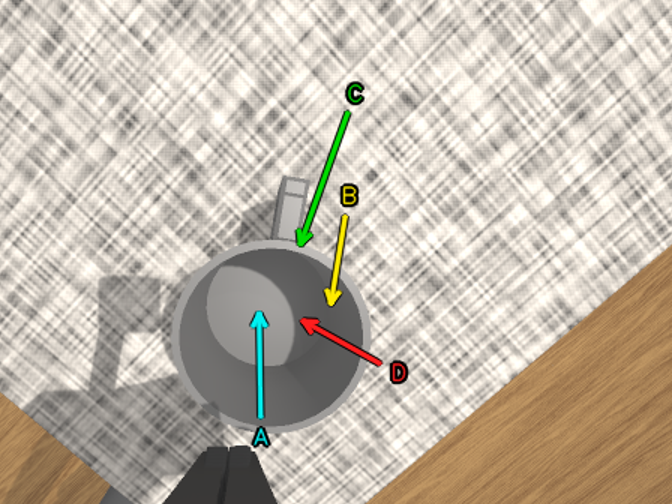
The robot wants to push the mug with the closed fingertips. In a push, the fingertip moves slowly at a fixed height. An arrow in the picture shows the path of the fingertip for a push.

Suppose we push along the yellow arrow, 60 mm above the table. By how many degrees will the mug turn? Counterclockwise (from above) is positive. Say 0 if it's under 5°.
-24
